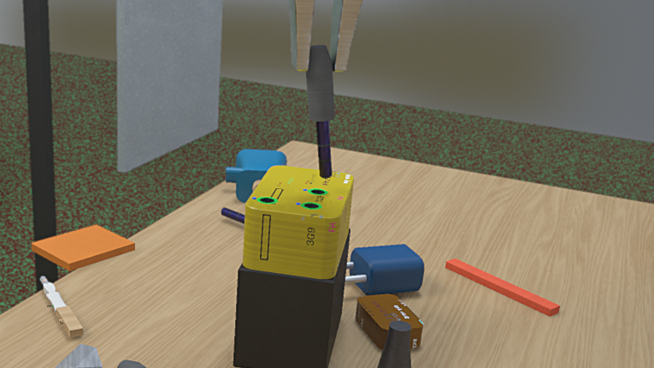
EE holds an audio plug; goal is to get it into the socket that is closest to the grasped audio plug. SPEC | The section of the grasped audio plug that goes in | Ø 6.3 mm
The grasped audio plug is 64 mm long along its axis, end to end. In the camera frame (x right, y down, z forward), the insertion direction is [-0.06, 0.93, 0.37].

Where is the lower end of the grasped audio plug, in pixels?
(326, 177)
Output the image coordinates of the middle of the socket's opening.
(317, 191)
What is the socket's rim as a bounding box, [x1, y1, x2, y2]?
[310, 189, 324, 194]
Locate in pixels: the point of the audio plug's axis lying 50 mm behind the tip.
(319, 76)
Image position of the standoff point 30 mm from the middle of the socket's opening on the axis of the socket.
(322, 133)
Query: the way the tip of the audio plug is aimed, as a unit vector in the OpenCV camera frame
[0.09, 0.92, 0.38]
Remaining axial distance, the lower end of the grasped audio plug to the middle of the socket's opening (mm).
7.6 mm
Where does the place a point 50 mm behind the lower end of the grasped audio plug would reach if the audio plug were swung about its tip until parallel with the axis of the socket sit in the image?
(335, 76)
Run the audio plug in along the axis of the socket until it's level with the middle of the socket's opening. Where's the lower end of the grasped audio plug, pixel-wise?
(324, 191)
